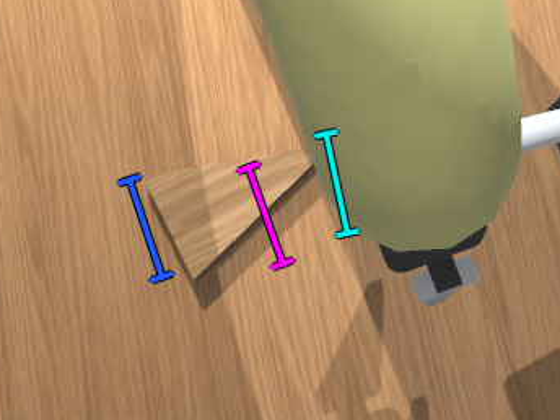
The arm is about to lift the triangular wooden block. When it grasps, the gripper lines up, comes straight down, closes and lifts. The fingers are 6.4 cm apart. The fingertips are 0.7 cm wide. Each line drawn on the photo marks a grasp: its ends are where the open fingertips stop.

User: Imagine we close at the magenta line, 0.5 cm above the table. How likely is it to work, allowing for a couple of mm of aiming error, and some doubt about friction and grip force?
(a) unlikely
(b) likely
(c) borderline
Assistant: a
